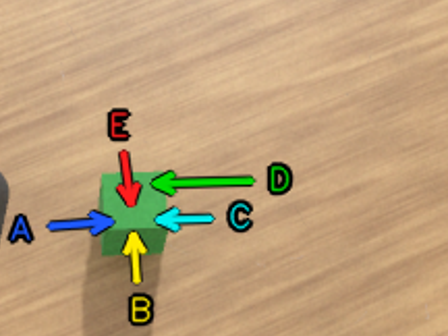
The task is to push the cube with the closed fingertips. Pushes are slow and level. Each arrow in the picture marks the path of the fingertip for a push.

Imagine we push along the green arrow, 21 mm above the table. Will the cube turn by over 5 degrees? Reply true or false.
true
